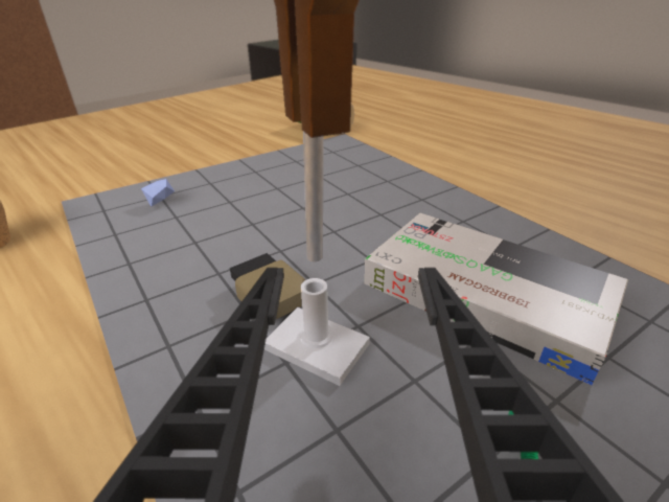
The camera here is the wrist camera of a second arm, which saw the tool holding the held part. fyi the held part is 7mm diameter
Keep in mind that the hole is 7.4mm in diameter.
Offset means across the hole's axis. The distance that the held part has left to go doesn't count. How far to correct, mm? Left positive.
0.9 mm

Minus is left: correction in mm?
-0.9 mm

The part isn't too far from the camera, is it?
Yes, it is.

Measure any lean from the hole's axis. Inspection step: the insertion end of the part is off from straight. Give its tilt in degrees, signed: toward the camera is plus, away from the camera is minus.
-5°

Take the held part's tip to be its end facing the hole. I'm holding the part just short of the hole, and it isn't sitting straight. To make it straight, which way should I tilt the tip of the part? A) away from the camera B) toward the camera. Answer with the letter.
B

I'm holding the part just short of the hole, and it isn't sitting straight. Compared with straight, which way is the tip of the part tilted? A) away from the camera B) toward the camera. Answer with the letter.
A
